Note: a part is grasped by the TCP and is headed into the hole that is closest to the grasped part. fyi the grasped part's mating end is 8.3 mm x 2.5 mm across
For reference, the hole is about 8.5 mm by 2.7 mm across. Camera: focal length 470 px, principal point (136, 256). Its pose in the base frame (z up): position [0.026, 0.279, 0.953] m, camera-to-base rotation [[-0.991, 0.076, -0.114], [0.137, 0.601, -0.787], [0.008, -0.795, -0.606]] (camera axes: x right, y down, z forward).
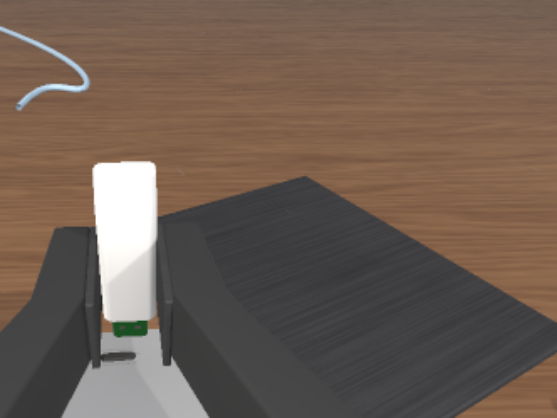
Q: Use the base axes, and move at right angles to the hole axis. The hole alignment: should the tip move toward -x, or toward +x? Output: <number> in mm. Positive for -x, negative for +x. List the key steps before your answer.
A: Move to the right ≈ -3.0 mm, along [-0.99, 0.11, 0.00]
Move away from the viewer ≈ -3.9 mm, along [-0.11, -0.99, 0.00]
x: -3.0 × -0.99 + -3.9 × -0.11 = 3.4 mm
Answer: -3.4
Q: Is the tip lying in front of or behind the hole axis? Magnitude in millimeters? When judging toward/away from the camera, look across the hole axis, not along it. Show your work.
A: Tip at (130, 333), hole at (118, 356)
Gap along the axis ≈ 3.7 mm
Pushed straight in, it lands at (130, 343)
Its miss has a component of 12.5 px away from the viewer
Scale that way ≈ 3.2 px/mm
Offset = 12.5 / 3.2 = 3.9 mm
Answer: Behind, 3.9 mm
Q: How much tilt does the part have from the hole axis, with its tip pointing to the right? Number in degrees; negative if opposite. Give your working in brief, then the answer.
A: Tip at (130, 333)
30 mm back along its center line: (126, 228)
If it were straight, that would be at (130, 228)
The difference has a component of 4.0 px to the left
At about 5.02 px/mm, that's 4.0 / 5.02 = 0.8 mm
Its upper end leans asin(0.8 / 30) = 2° that way, so its tip points to the right
Answer: 2
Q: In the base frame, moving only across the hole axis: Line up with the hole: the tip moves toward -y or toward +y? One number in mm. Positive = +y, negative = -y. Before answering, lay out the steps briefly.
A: Move to the right ≈ -3.0 mm, along [-0.99, 0.11, 0.00]
Move away from the viewer ≈ -3.9 mm, along [-0.11, -0.99, 0.00]
y: -3.0 × 0.11 + -3.9 × -0.99 = 3.5 mm
Answer: 3.5
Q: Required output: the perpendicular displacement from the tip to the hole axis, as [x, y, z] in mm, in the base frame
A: [3.4, 3.6, 0.0]
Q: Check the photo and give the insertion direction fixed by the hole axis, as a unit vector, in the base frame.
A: [0.00, 0.00, -1.00]
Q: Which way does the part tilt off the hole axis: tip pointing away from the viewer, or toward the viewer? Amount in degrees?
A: 0 degrees
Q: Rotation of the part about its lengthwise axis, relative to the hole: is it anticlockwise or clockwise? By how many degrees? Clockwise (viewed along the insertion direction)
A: Clockwise, 4 degrees
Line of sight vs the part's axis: 43 degrees
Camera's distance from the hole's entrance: 11.3 cm
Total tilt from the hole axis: 2 degrees
